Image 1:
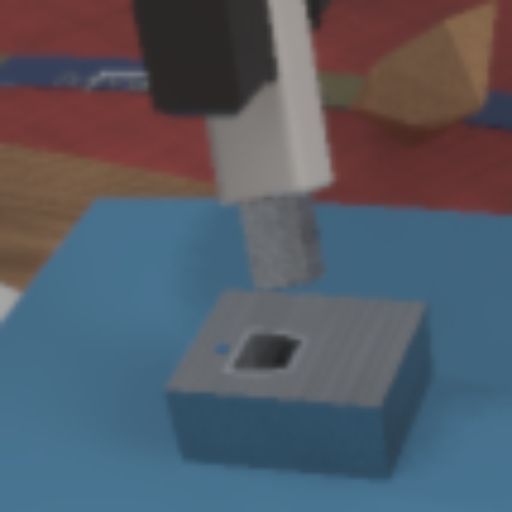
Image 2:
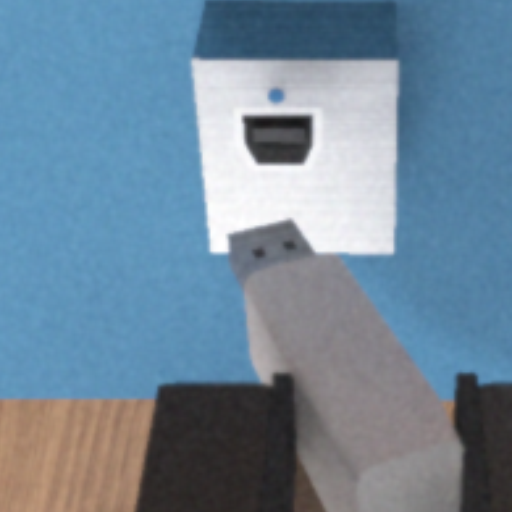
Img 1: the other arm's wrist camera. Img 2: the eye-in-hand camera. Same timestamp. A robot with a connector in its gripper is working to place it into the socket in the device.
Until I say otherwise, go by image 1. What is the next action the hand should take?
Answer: Tilt the connector's tail end 25° toward the camera, pivoting on its leading end. Shift the connector 4.9 mm left and 3.8 mm away from the camera. Then slide it straight in.
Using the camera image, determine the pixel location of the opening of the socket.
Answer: (267, 352)
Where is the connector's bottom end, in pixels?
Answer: (292, 282)
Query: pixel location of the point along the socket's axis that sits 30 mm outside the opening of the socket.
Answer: (234, 167)
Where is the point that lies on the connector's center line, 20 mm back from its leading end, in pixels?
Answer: (267, 135)
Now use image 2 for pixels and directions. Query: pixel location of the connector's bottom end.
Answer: (261, 251)
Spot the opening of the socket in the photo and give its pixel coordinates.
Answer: (278, 139)
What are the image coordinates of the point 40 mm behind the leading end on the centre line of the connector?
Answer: (400, 484)
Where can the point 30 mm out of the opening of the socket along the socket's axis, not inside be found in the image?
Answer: (258, 324)
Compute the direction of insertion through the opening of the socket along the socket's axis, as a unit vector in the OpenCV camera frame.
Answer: [0.01, -0.57, 0.82]
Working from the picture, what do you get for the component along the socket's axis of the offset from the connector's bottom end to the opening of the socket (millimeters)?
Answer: 13.3 mm
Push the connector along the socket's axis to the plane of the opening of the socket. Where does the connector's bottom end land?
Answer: (269, 176)
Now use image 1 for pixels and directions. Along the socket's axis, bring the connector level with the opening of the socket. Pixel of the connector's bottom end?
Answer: (305, 361)
